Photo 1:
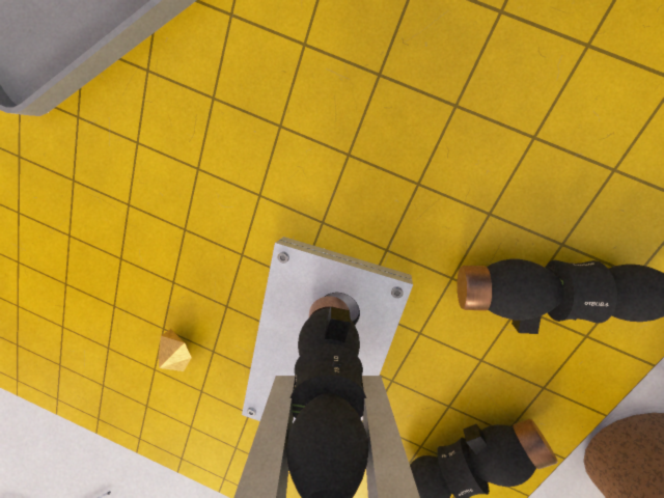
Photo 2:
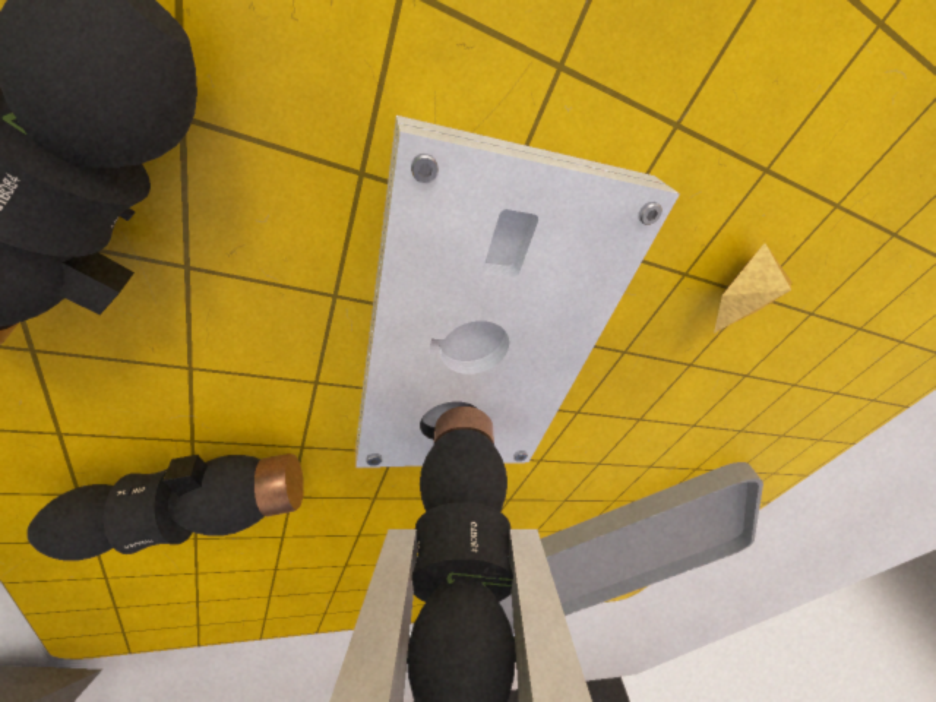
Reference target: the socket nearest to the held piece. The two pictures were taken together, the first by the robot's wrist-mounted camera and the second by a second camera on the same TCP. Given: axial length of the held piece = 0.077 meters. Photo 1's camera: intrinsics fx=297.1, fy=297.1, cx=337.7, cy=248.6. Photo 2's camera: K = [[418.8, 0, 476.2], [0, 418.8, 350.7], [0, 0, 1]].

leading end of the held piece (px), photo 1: (329, 312)
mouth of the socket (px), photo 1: (338, 311)
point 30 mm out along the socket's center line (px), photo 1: (325, 350)
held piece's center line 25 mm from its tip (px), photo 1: (328, 349)
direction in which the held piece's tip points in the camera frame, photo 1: [-0.02, -0.39, 0.92]
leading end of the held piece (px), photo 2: (464, 426)
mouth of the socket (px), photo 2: (450, 422)
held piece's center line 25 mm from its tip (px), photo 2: (463, 492)
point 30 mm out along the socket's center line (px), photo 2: (467, 507)
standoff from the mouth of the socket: 2.1 mm
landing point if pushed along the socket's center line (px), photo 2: (463, 421)
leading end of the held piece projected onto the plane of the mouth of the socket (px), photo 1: (330, 310)
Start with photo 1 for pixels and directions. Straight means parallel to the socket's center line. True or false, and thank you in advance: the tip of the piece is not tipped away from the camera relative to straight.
True
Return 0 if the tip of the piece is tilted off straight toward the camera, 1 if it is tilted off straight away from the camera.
0
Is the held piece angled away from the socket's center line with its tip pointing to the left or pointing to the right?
left
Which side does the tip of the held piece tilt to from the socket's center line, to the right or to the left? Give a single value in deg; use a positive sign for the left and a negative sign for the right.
12
